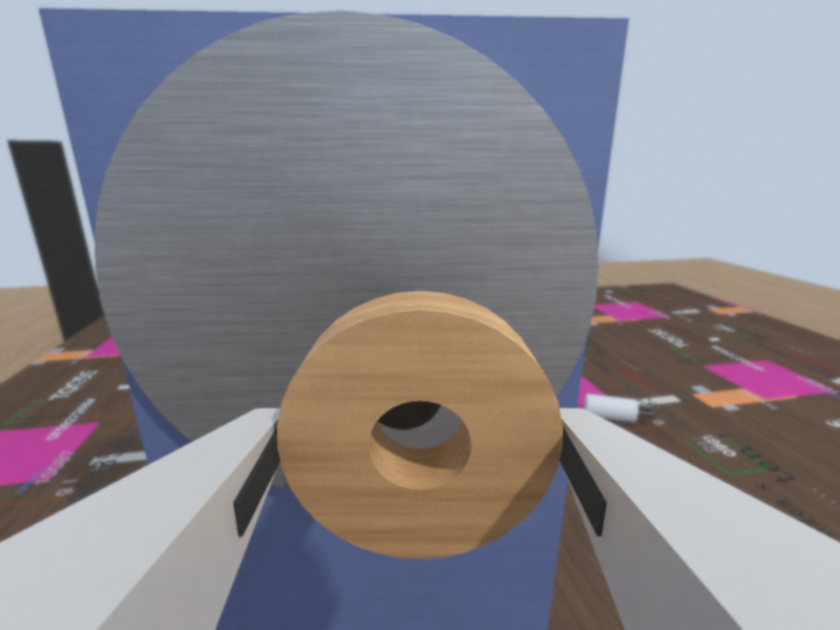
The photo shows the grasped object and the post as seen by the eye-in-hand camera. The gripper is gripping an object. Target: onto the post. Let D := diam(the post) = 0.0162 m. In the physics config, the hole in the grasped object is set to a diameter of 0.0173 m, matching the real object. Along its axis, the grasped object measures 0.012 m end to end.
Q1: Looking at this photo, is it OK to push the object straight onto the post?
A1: No. Tilt the object's rear end 3° right, pivoting on its leading end. Move the object 3 mm left and 1 mm to the near side. Then push it straight on.
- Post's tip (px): (403, 400)
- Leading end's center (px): (420, 410)
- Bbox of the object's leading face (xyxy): [297, 292, 542, 510]
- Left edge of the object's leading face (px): (297, 415)
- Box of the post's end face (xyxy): [373, 373, 433, 426]
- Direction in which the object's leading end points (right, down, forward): [0.00, -0.30, 0.95]
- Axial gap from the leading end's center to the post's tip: 3 mm
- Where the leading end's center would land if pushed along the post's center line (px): (419, 402)
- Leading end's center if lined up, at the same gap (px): (403, 408)
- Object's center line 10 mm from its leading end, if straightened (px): (422, 440)
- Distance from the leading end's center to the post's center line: 3 mm
